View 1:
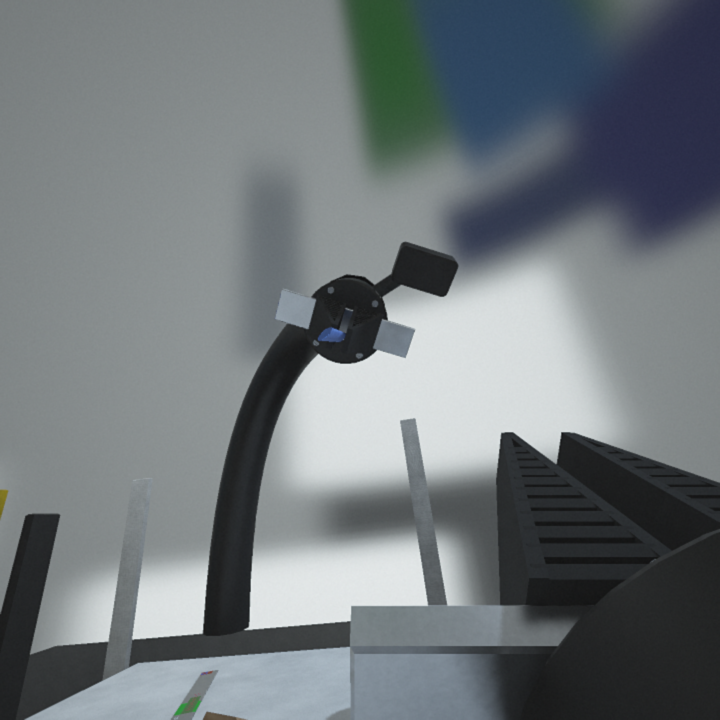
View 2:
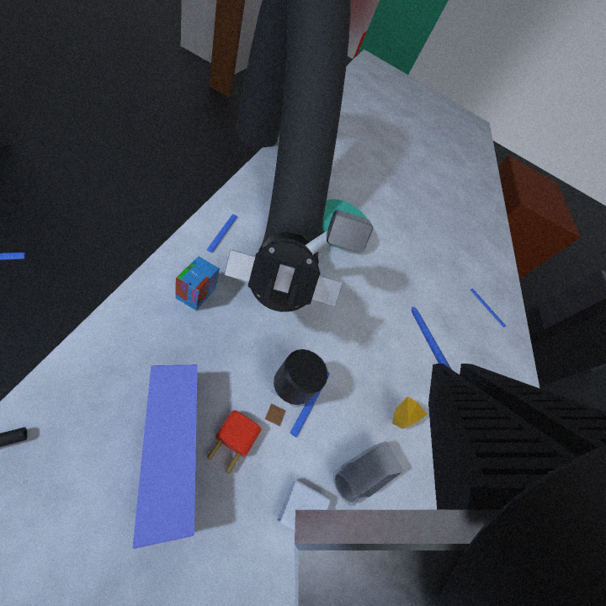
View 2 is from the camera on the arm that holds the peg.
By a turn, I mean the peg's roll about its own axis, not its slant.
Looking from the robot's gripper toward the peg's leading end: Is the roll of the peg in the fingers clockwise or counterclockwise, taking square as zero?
counterclockwise
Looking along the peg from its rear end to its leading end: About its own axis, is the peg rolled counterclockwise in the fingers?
yes
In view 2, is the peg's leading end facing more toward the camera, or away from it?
away
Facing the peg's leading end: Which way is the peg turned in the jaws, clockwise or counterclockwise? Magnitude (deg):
clockwise, 32°
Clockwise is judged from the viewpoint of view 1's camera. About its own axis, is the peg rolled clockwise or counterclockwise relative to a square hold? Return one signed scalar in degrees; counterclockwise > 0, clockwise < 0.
-32
